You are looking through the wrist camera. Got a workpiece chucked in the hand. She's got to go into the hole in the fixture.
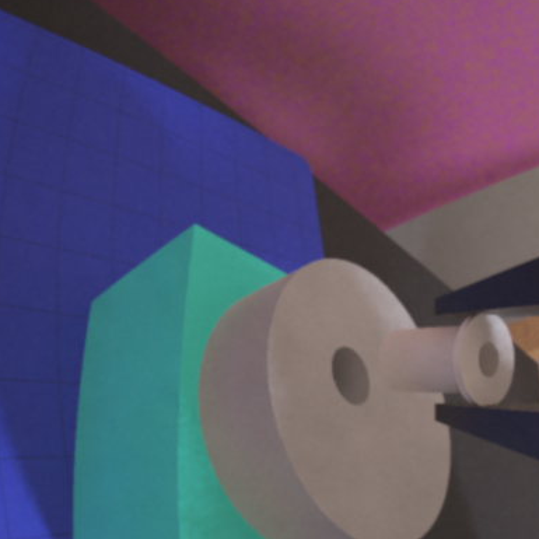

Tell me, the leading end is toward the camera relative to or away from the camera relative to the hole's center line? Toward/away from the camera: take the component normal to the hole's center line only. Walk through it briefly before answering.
Leading end at [400, 360], hole at [351, 375]
Gap along the axis ≈ 18.4 mm
Pushed straight in, it lands at [346, 378]
Its miss has a component of 5.6 px toward the camera
Scale that way ≈ 2.0 px/mm
Offset = 5.6 / 2.0 = 2.8 mm
Final answer: Toward
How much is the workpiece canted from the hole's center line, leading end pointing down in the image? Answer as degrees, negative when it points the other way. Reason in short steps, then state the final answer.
Leading end at [400, 360]
20 mm back along its center line: [459, 359]
If it were straight, that would be at [466, 338]
The difference has a component of 18.1 px down in the image
At about 4.05 px/mm, that's 18.1 / 4.05 = 4.5 mm
Its tail end leans asin(4.5 / 20) = 13° that way, so its leading end points up in the image
Final answer: -13
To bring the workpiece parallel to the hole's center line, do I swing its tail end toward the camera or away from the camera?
Away
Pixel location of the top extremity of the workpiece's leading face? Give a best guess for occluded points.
[395, 329]
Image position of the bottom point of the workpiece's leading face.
[405, 390]
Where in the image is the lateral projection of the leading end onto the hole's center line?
[404, 357]
